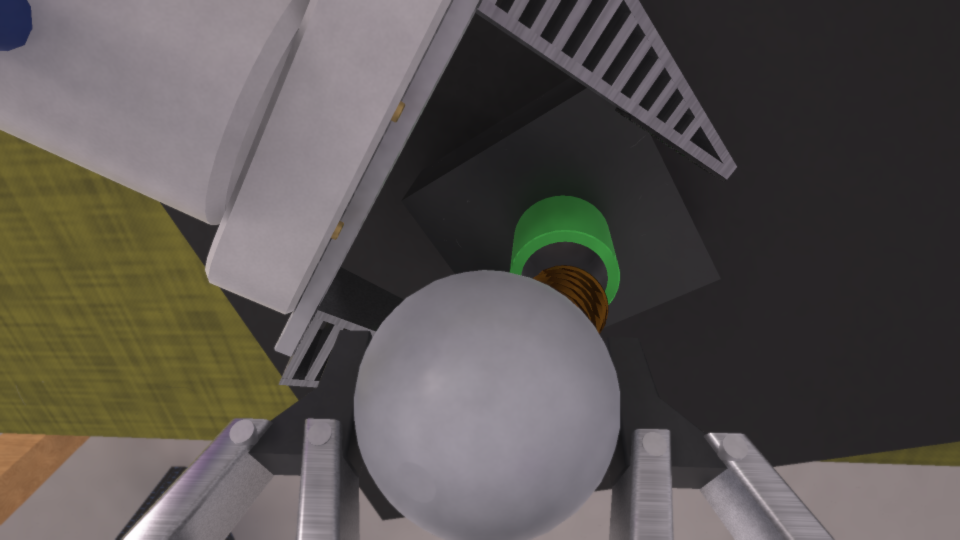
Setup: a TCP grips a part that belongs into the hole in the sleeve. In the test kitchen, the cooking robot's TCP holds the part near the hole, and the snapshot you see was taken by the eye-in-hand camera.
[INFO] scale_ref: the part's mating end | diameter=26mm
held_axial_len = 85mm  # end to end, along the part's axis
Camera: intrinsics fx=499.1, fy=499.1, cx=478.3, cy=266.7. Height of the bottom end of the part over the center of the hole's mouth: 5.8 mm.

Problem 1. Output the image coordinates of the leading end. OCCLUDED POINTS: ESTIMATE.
(568, 303)

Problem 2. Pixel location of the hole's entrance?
(563, 280)

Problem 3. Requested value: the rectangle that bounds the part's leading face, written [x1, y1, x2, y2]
[532, 266, 606, 338]

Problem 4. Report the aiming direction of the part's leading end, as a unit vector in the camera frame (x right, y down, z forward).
[0.45, -0.29, 0.85]

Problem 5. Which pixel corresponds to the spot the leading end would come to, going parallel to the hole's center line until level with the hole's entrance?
(567, 293)

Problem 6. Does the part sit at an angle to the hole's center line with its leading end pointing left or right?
Right

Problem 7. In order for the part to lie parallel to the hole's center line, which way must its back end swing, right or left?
Right

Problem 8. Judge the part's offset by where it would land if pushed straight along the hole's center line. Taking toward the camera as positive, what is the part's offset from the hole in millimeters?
-4.9 mm

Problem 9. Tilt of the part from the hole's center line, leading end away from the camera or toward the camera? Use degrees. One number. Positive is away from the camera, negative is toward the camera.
13.1
